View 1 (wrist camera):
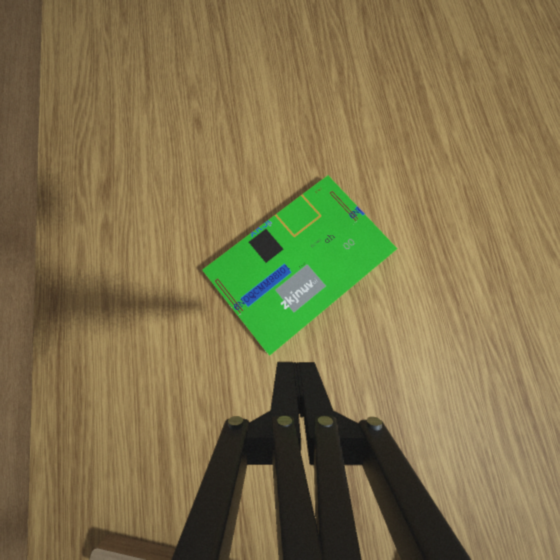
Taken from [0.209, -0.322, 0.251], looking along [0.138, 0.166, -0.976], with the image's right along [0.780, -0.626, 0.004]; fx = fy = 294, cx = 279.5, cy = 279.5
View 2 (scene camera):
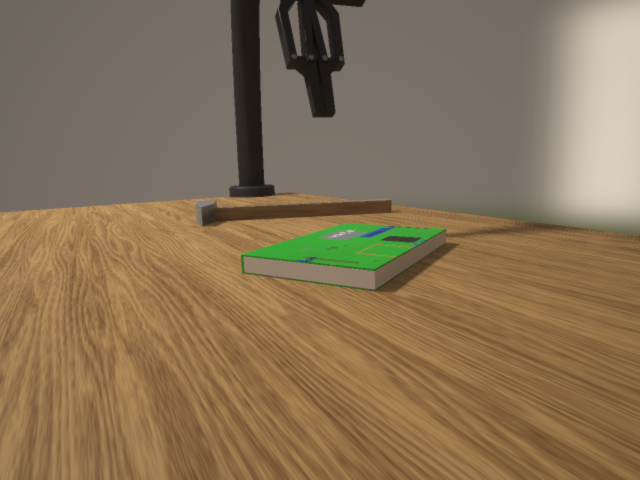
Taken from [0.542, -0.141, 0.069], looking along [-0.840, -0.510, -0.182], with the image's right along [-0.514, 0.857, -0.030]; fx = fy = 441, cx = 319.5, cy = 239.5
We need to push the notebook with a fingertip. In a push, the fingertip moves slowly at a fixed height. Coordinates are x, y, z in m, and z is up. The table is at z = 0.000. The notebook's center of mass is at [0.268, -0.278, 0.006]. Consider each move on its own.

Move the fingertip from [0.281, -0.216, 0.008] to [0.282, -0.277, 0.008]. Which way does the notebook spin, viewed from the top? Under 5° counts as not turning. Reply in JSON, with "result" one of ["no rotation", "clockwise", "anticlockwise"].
{"result": "clockwise"}

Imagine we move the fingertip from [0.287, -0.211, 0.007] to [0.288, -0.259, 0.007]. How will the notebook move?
It slides, and turns clockwise by about 15° (seen from above).

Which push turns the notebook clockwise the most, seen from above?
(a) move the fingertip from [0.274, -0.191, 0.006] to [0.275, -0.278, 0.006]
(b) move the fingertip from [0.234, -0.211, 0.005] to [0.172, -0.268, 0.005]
(a)

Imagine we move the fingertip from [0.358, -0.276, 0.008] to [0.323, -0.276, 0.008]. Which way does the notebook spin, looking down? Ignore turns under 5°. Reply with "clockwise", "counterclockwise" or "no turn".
no turn

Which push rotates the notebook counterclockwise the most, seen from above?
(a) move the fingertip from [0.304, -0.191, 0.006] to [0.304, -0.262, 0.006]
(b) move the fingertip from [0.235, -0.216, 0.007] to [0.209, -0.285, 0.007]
(b)

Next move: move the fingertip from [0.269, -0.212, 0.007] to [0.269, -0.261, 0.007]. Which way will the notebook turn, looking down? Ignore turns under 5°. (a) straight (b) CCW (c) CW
a
